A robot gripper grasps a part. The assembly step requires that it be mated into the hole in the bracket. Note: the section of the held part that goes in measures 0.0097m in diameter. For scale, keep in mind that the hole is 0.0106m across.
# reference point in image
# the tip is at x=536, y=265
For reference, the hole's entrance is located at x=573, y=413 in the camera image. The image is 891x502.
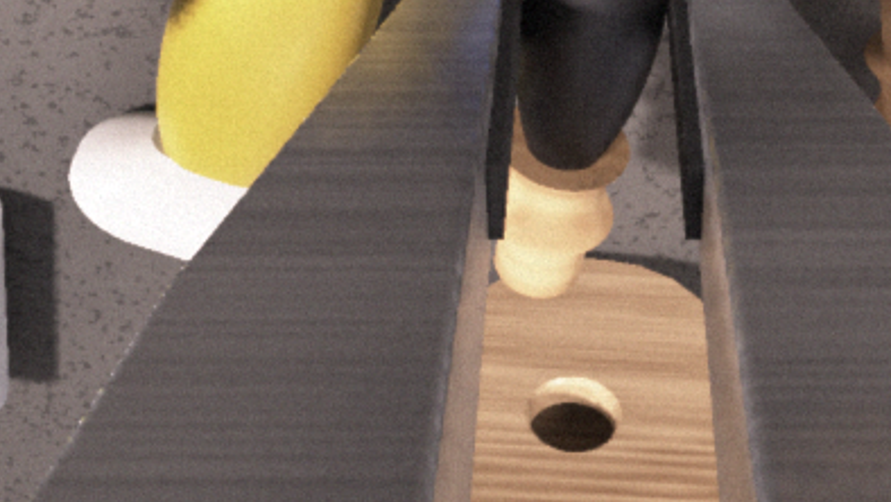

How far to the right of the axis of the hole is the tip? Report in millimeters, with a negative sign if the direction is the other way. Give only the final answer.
-5.6

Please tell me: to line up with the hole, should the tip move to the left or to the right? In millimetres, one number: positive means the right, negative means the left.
5.6

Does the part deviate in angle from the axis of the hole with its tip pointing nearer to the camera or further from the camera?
further

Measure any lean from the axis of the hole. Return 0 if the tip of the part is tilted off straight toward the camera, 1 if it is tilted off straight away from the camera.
1

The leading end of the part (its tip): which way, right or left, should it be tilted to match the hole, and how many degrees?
Right, 6°

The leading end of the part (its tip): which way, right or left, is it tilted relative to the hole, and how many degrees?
Left, 6°

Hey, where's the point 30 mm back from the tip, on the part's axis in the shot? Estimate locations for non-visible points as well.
x=582, y=62

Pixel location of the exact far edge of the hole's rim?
x=575, y=380

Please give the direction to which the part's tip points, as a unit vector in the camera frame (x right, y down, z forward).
[-0.17, 0.79, 0.59]

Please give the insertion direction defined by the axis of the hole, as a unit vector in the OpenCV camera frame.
[-0.07, 0.85, 0.52]

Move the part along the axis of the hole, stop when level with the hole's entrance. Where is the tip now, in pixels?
x=526, y=410
